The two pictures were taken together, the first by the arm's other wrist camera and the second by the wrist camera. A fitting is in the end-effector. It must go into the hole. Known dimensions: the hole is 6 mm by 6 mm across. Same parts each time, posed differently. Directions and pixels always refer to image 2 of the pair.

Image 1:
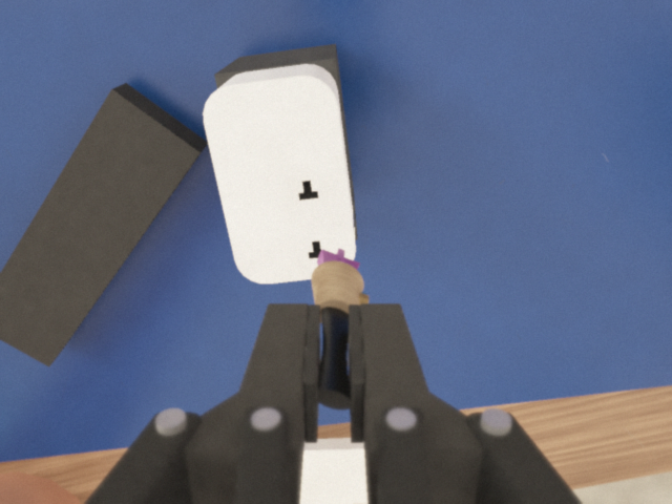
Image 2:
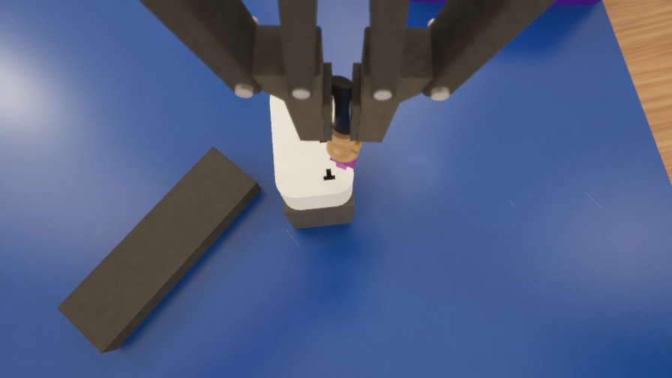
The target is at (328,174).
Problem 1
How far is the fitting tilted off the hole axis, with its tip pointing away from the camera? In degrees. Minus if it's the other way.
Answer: -2
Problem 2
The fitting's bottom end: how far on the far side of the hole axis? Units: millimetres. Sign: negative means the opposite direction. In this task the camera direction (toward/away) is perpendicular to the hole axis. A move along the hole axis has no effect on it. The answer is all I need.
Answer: 1.9

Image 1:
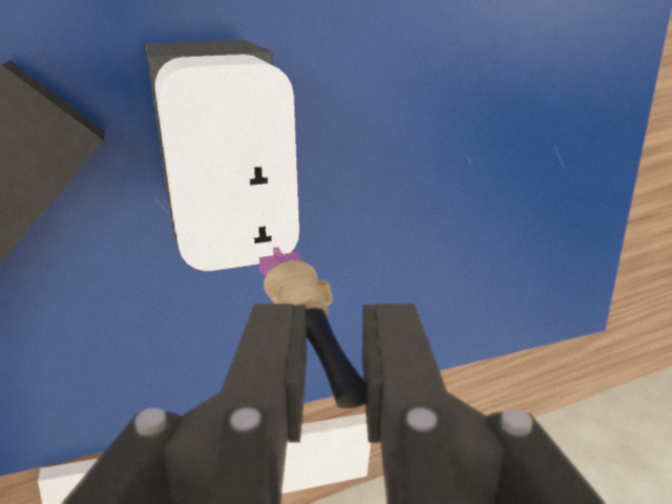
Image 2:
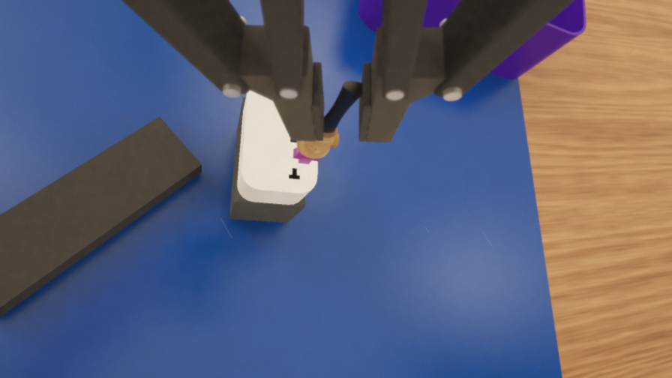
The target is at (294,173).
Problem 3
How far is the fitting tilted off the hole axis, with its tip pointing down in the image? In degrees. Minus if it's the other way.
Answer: 0
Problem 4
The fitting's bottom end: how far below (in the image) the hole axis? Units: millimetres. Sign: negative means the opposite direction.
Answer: -1.5
